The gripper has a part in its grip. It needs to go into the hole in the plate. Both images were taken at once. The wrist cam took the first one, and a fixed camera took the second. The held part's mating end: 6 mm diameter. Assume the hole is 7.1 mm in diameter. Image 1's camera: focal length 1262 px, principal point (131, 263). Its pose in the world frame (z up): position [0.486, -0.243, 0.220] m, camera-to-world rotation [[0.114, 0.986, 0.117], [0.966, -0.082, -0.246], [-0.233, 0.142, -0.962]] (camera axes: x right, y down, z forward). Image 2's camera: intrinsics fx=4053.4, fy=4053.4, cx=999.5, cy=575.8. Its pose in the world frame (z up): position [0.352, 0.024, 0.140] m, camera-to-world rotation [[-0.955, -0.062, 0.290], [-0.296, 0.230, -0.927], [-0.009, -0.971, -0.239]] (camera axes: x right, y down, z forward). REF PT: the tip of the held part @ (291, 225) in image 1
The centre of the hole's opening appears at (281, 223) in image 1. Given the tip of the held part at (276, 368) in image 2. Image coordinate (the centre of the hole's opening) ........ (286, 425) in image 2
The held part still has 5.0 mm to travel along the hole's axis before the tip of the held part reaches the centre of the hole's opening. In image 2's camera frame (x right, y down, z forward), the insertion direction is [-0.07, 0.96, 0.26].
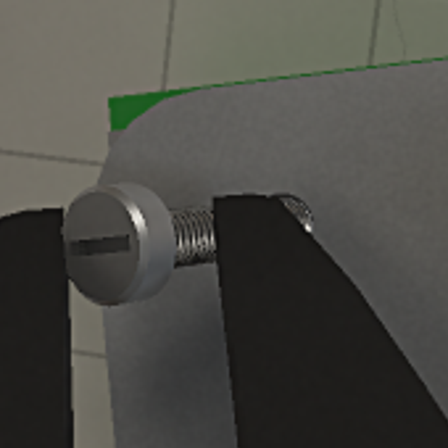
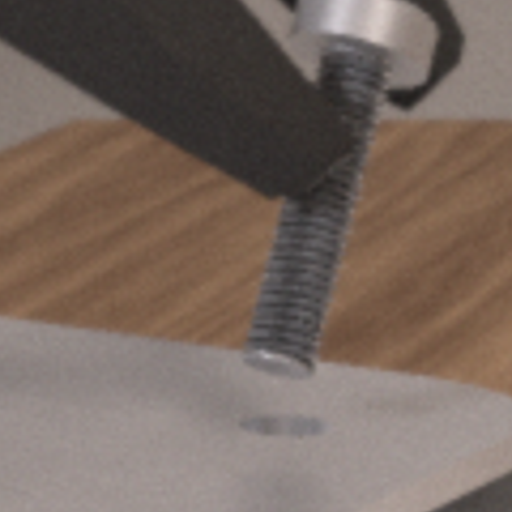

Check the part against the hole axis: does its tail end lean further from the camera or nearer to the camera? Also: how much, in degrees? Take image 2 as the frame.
26 degrees further
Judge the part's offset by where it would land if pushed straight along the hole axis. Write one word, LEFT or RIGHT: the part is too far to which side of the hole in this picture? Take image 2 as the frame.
LEFT
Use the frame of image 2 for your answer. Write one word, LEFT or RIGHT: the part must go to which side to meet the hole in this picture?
RIGHT
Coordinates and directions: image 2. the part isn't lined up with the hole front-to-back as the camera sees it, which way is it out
forward, toward the camera
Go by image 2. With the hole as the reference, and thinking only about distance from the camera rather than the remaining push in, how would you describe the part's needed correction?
Further from the camera
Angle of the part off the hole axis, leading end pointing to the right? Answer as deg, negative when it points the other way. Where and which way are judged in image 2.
-13
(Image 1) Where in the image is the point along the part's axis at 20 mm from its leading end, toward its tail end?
(173, 238)
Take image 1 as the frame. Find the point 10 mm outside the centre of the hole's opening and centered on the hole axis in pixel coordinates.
(269, 226)
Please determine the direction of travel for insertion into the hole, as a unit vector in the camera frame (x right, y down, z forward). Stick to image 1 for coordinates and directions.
[0.24, -0.06, 0.97]
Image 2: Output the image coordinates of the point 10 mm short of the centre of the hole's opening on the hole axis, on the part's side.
(289, 302)
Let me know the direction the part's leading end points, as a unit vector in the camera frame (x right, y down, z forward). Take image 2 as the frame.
[-0.21, 0.95, -0.21]
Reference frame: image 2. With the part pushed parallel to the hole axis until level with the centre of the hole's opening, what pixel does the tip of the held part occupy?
(275, 429)
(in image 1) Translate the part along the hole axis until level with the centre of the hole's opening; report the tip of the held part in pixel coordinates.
(296, 223)
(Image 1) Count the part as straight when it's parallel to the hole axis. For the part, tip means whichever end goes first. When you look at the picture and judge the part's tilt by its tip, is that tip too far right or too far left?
The tip is too far right.
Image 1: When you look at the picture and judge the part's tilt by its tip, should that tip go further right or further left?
The tip should go further left.
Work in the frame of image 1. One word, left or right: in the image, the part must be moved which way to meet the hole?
left
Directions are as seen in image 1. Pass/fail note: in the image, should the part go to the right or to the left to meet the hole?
To the left
